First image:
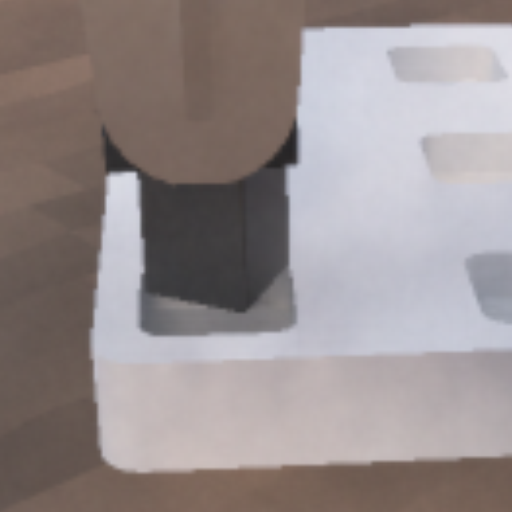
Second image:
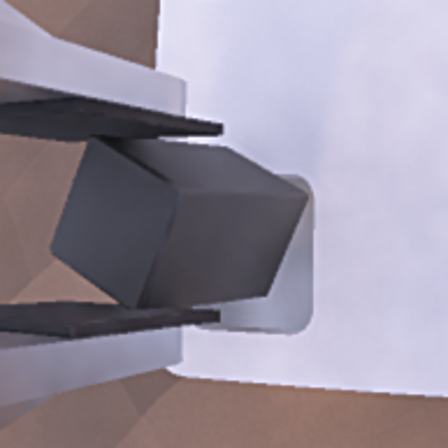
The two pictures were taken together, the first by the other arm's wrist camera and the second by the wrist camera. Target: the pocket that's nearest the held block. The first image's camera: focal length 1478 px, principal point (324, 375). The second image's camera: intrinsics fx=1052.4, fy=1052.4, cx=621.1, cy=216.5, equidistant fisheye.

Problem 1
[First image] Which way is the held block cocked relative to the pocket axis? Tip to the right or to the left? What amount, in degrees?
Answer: 0 deg

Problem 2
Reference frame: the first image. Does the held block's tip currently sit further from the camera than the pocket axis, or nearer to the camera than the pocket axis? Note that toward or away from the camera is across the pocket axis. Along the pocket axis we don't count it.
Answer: further

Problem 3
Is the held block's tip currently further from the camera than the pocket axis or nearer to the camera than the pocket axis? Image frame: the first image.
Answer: further

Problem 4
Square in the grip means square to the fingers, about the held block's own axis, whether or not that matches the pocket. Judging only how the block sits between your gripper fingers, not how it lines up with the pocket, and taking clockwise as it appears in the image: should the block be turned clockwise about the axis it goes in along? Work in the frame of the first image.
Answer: No

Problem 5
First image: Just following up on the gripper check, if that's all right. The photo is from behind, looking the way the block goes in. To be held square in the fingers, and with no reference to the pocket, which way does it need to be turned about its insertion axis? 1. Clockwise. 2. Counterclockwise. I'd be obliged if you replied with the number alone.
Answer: 2

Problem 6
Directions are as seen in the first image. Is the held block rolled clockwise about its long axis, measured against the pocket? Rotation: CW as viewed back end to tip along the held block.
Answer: yes

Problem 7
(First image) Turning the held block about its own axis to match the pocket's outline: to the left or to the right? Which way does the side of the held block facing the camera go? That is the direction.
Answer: right
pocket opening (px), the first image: (217, 296)
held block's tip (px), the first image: (218, 279)
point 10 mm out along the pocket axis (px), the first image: (214, 227)
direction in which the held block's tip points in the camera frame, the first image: [-0.01, 0.84, 0.54]
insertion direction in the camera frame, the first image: [0.00, 0.86, 0.52]
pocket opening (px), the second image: (245, 253)
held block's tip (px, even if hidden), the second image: (246, 221)
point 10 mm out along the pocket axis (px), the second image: (201, 253)
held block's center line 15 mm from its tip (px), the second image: (178, 221)
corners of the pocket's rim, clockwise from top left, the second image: (184, 175), (314, 173), (313, 336), (182, 328)
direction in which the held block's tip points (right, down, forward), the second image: [0.21, 0.00, 0.98]
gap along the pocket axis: 0.4 mm
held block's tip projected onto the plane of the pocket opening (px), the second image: (247, 221)
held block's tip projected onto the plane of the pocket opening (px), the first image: (218, 282)
